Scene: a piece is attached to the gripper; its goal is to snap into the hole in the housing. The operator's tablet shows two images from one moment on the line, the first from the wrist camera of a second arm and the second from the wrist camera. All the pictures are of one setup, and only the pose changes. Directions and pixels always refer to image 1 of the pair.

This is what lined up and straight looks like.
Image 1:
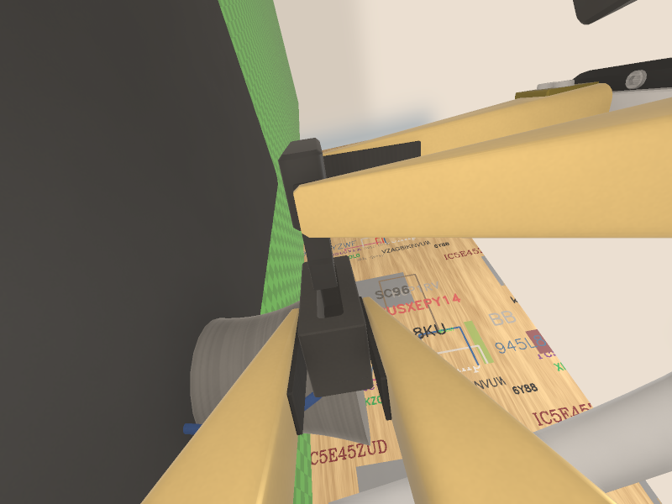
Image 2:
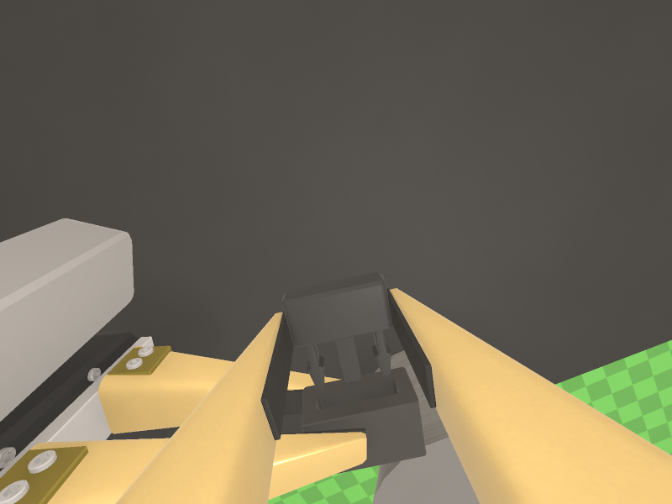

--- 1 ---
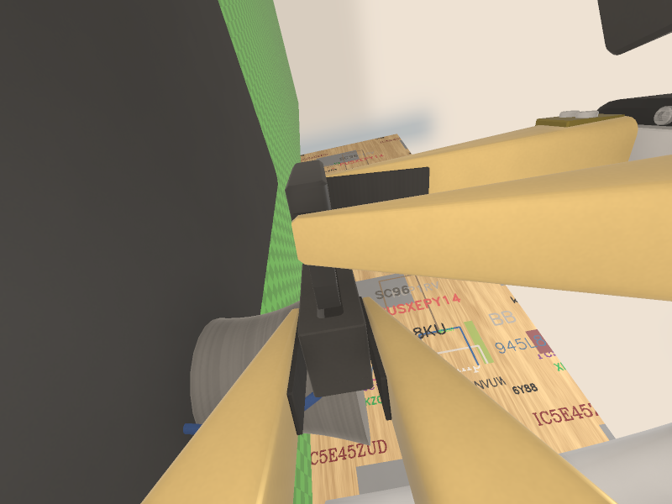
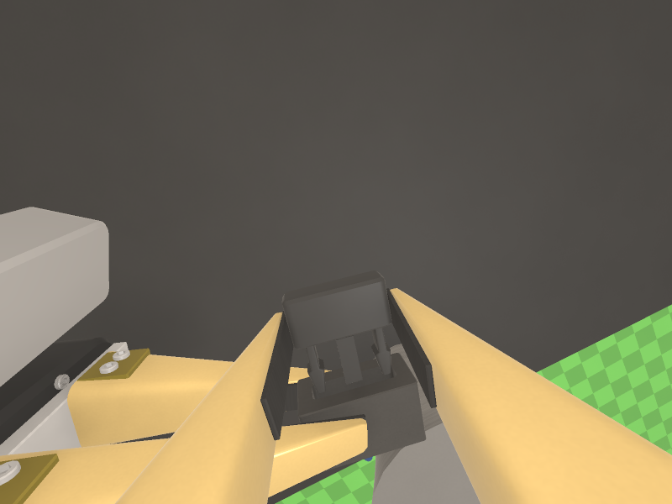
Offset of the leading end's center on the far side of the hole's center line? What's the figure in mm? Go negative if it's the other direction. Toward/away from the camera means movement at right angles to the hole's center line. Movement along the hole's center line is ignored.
0.1
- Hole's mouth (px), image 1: (327, 287)
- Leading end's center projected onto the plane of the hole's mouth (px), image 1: (327, 287)
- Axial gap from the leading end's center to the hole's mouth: 1.6 mm

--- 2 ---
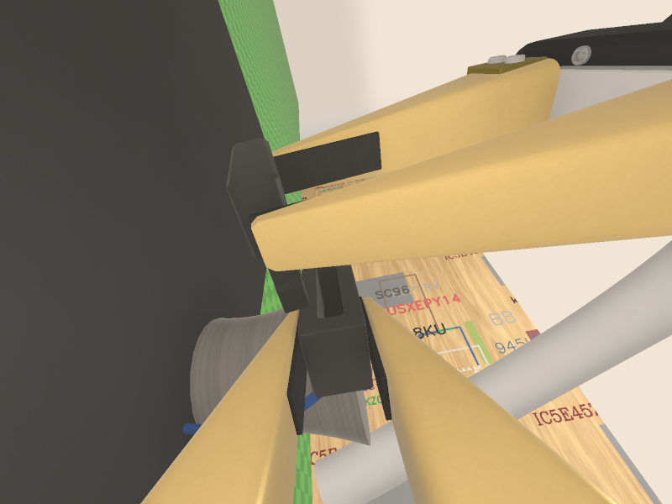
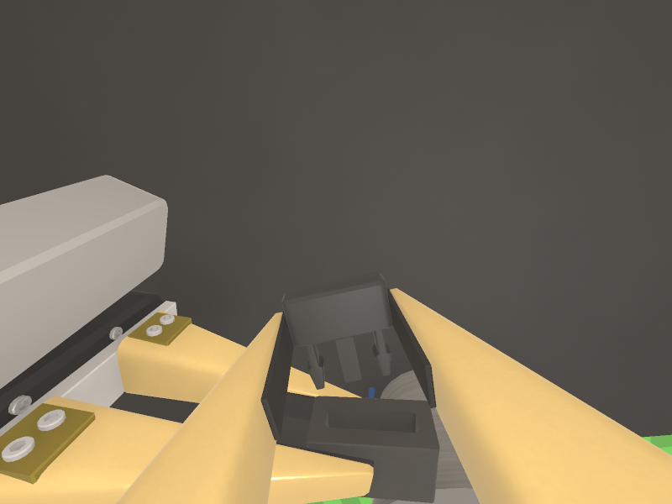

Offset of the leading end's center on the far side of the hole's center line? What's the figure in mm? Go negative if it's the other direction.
-5.0
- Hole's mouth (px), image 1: (327, 287)
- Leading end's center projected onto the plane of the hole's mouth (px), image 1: (297, 303)
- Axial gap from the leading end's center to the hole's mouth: 8.9 mm

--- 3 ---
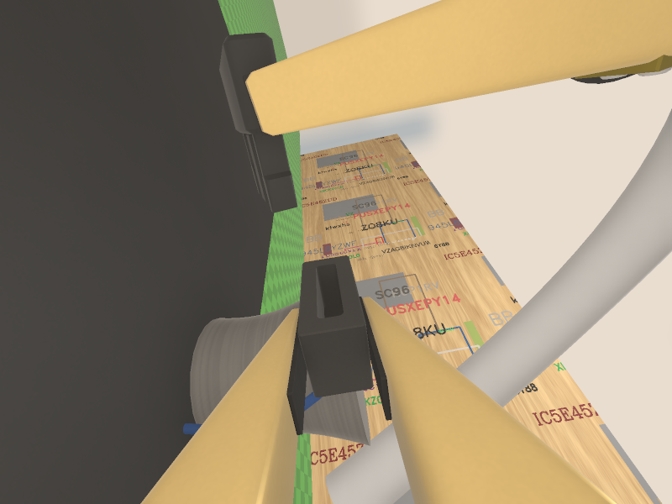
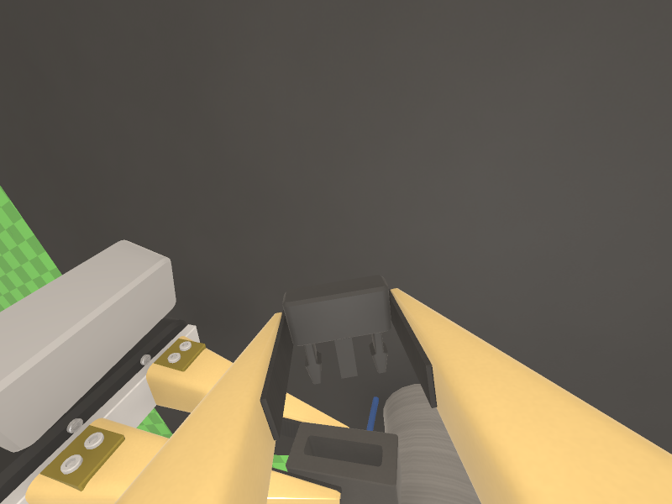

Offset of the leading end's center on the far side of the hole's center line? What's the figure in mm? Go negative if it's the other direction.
5.4
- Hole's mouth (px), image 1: (327, 287)
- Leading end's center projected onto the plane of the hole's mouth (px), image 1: (296, 285)
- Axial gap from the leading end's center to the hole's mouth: 29.4 mm

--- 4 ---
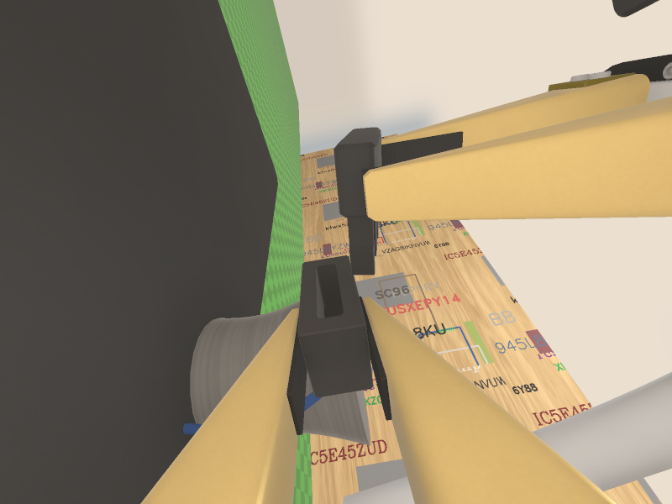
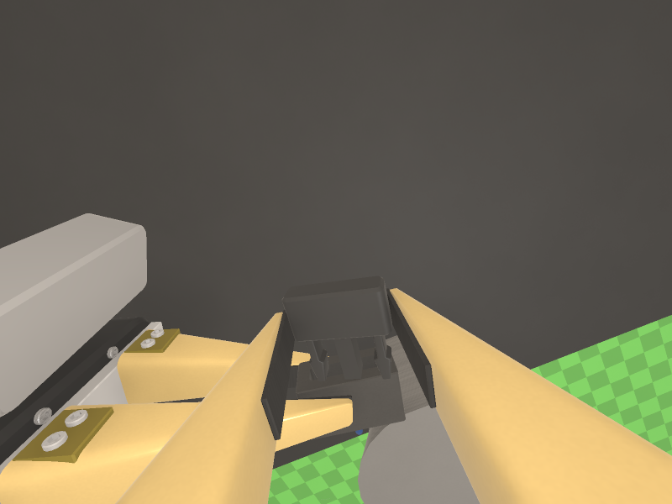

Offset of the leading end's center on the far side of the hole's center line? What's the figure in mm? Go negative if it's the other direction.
4.3
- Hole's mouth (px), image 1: (327, 287)
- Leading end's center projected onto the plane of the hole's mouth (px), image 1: (368, 274)
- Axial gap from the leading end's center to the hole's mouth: 8.0 mm

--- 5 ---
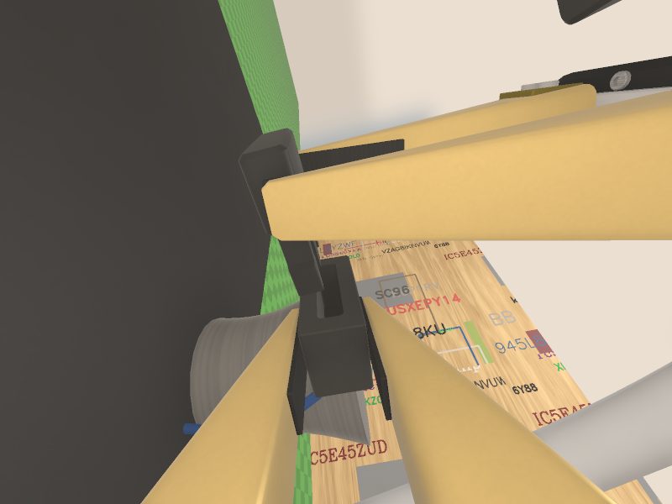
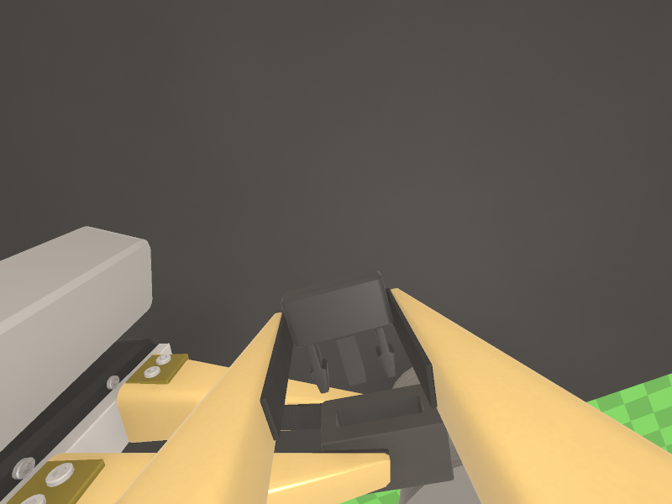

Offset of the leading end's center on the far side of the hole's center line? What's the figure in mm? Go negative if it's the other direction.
-4.6
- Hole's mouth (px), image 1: (327, 287)
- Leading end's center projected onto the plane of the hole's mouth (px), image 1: (316, 297)
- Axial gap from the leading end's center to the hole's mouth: 11.1 mm
